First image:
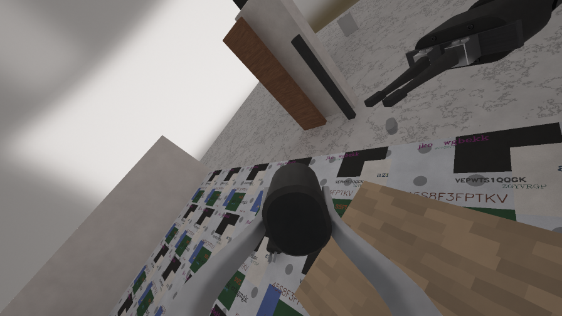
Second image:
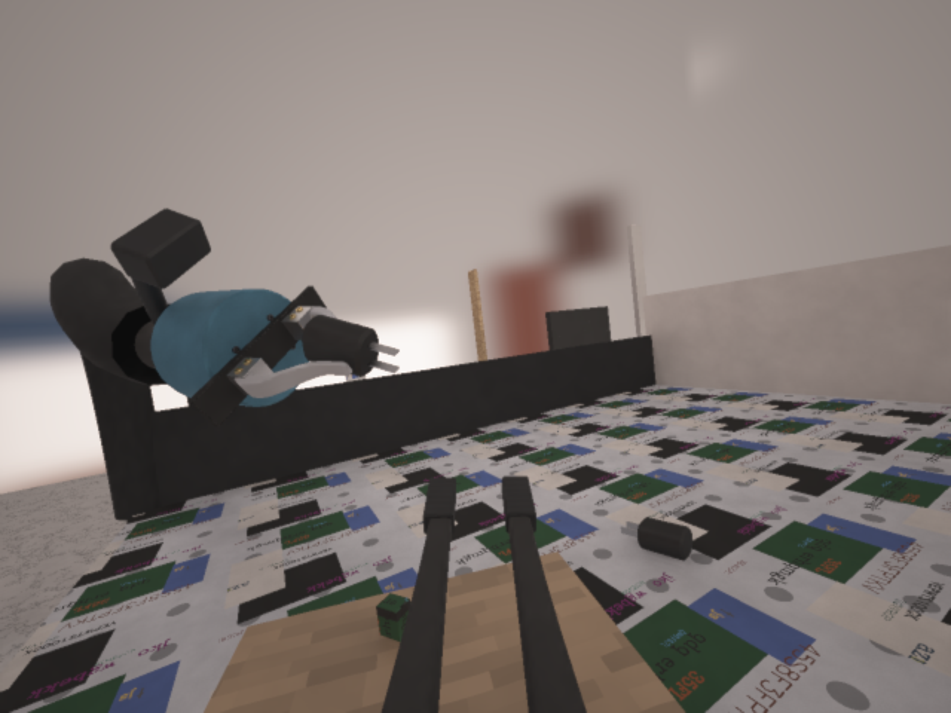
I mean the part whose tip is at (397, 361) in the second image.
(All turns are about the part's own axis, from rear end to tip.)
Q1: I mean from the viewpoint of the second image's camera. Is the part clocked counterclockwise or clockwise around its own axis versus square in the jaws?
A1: clockwise
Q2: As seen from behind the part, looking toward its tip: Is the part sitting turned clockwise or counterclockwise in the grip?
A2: counterclockwise
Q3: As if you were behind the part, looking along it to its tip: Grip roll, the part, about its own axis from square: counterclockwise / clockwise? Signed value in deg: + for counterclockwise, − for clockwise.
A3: 15
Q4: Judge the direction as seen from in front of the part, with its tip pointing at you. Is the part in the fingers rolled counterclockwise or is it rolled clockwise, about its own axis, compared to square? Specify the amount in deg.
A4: clockwise, 15°
